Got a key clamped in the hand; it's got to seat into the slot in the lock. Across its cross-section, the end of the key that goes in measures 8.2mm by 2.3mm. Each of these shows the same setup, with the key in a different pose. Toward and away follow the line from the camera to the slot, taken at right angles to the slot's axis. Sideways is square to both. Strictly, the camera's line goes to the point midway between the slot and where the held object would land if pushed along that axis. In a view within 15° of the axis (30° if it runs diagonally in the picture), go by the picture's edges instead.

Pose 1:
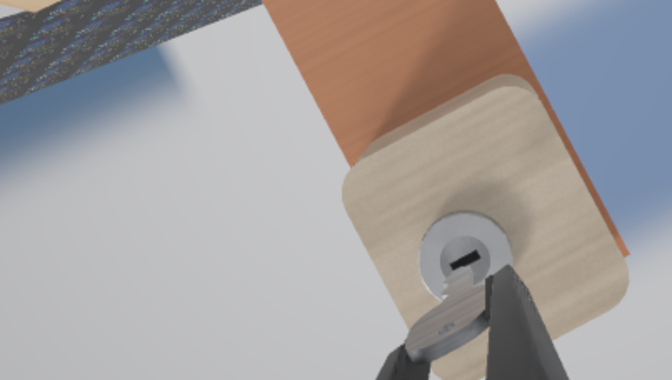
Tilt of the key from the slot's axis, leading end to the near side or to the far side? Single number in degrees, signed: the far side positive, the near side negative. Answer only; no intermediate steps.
0.7
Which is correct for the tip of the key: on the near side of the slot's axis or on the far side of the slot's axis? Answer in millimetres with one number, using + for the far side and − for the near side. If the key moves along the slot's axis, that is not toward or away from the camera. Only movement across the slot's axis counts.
0.5
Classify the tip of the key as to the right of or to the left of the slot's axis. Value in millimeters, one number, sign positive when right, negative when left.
-1.4

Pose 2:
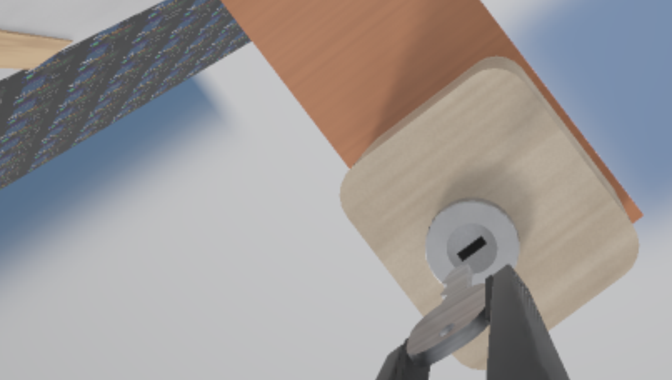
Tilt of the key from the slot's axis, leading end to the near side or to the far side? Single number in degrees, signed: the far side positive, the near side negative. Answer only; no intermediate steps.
1.7
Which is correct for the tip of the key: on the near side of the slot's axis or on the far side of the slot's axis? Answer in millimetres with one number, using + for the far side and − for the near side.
3.8
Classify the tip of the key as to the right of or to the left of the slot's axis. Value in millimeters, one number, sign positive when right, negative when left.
-2.9

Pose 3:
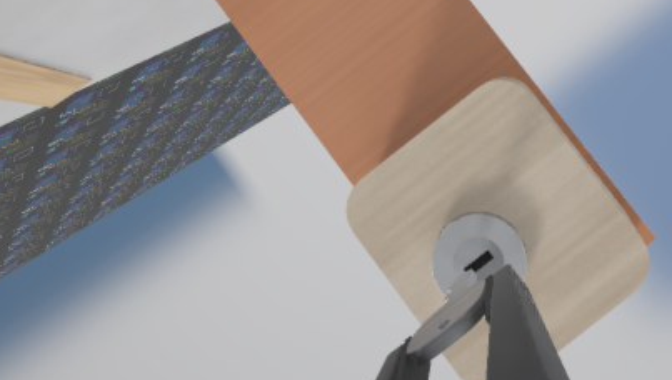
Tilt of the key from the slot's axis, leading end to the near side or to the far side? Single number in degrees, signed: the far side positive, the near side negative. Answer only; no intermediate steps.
0.0
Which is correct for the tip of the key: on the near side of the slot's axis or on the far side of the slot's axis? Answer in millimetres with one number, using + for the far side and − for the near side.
3.6
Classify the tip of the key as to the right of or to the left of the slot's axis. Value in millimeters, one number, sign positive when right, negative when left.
-3.0

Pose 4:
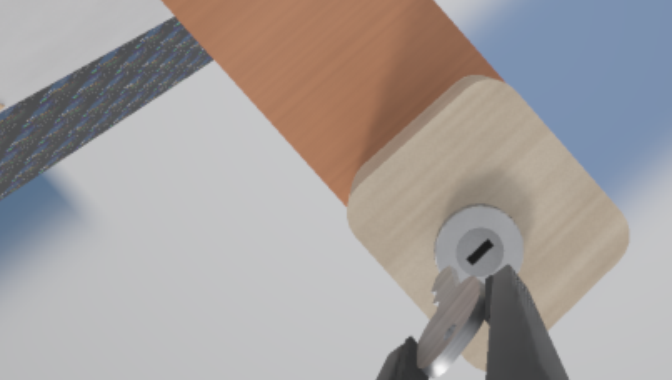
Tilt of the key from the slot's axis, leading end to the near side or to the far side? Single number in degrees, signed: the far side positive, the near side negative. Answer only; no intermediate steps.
-1.6
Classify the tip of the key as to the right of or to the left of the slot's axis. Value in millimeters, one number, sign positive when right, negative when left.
-12.0
